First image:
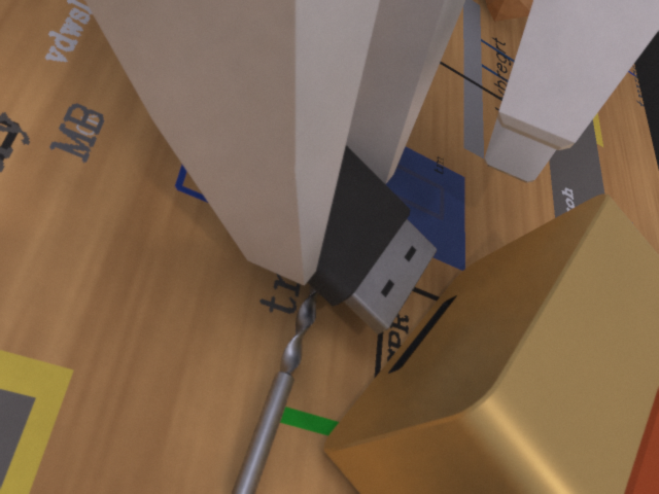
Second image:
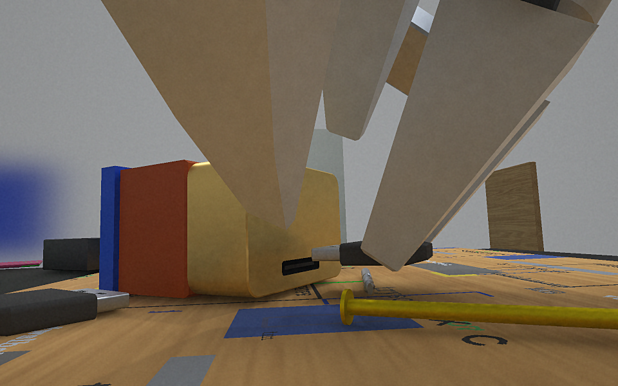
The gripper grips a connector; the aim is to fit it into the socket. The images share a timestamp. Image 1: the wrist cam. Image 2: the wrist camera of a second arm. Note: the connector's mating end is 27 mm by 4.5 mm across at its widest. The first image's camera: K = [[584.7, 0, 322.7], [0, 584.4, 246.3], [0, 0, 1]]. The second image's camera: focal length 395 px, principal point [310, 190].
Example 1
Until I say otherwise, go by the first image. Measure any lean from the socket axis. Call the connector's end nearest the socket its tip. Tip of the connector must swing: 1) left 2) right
1
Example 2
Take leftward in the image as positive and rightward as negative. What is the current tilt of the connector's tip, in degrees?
-5°
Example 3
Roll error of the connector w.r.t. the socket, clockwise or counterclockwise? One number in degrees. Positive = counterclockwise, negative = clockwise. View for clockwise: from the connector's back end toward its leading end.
0
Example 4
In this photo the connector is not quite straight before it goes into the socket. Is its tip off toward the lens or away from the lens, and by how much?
Away from the lens, 5°
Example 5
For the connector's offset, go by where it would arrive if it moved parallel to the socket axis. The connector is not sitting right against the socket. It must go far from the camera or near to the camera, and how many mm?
Far from the camera, by 3.4 mm.
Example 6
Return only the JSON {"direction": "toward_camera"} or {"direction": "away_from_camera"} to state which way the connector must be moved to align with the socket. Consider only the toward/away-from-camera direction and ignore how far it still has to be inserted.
{"direction": "away_from_camera"}
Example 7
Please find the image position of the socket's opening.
[424, 332]
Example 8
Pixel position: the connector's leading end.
[409, 289]
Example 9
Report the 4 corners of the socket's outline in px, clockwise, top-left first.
[444, 301], [458, 294], [400, 369], [386, 375]
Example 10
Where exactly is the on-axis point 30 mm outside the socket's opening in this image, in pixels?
[338, 229]
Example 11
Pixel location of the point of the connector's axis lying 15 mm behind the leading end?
[360, 242]
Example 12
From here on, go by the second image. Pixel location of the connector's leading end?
[324, 252]
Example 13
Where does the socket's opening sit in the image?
[302, 265]
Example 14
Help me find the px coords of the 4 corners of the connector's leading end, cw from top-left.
[311, 248], [336, 244], [336, 255], [311, 261]
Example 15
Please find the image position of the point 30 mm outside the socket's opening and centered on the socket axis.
[377, 266]
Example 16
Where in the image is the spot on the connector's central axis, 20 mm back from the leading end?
[378, 251]
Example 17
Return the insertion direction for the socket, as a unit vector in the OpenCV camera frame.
[-0.87, 0.08, 0.49]
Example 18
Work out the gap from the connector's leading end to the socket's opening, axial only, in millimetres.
10.1
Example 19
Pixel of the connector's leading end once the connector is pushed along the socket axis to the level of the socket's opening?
[301, 252]
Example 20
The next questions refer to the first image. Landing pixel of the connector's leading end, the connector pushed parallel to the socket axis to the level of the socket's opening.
[438, 325]
